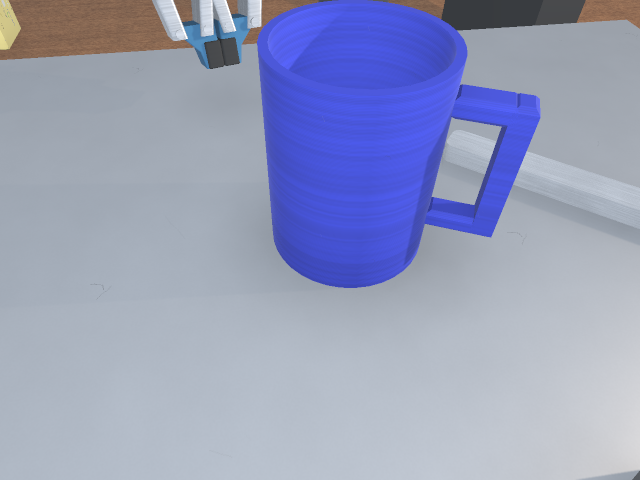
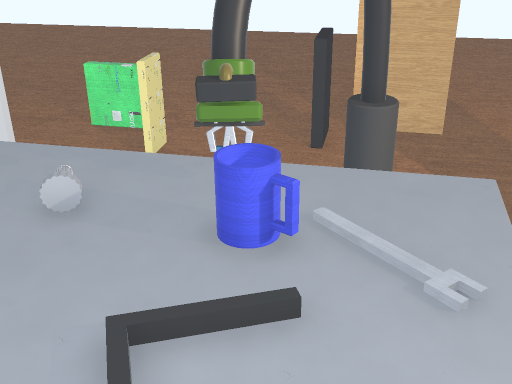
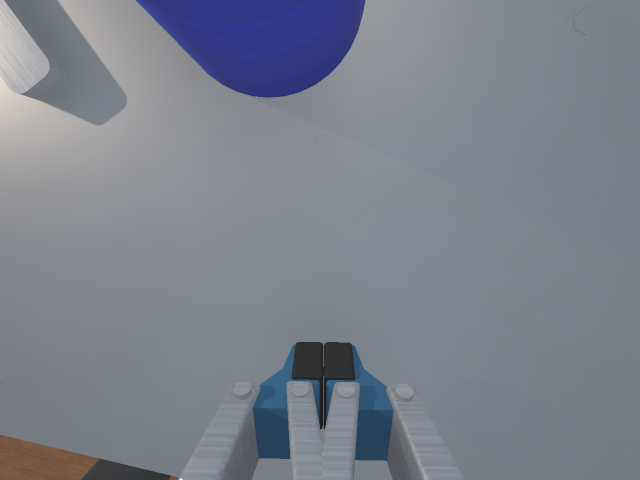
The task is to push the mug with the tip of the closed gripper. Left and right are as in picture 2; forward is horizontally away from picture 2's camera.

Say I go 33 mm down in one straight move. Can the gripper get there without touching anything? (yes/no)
no
